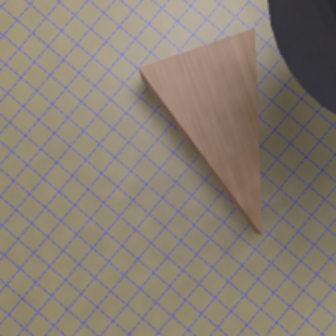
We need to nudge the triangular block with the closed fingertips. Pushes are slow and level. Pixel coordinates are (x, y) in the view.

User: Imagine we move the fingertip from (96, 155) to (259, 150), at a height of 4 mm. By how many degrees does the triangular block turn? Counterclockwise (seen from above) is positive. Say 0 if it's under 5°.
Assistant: 39
